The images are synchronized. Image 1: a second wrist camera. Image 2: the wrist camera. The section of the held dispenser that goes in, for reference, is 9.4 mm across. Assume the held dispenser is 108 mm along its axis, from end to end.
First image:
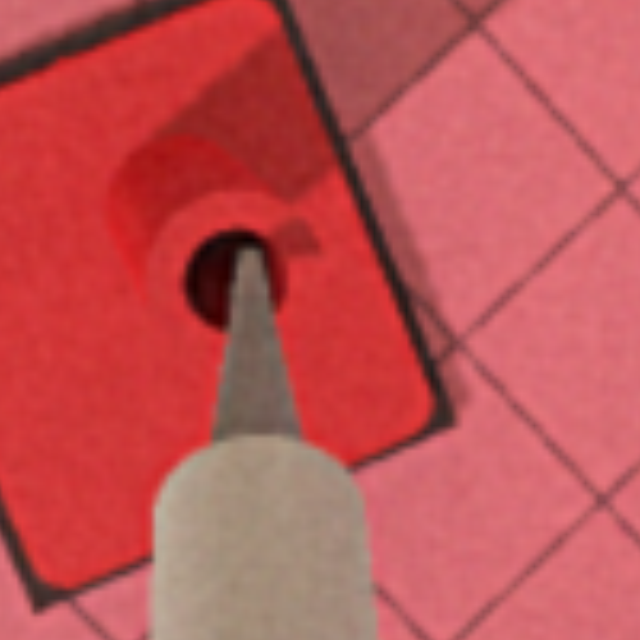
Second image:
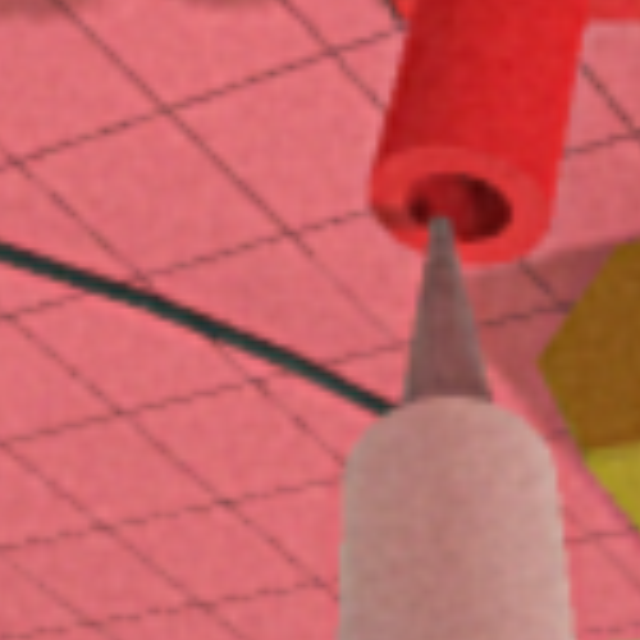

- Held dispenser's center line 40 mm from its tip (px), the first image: (260, 538)
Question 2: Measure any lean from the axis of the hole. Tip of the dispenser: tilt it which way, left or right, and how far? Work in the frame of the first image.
7° to the left
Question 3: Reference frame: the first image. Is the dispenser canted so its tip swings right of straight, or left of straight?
Right
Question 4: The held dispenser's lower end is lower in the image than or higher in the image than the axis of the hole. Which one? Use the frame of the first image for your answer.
Higher
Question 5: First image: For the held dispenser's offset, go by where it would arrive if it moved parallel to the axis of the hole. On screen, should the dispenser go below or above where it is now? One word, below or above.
below
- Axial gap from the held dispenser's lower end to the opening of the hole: 0.5 mm
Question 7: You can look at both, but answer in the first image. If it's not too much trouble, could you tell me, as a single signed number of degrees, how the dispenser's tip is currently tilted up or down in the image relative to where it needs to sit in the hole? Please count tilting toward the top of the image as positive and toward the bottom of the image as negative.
+22°
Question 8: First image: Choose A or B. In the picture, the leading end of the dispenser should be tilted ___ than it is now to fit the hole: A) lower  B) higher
A
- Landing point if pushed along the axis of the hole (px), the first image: (249, 255)
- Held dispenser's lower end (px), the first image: (249, 256)
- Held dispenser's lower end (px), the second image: (440, 224)
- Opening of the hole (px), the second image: (458, 207)
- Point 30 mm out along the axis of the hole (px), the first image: (292, 352)
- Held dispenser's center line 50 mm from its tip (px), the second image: (453, 592)
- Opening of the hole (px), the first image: (236, 281)
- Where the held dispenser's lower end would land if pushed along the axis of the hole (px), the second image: (441, 219)
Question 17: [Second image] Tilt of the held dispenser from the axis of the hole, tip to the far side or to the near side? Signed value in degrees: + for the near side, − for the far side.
-22
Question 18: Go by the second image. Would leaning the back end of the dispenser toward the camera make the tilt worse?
Yes
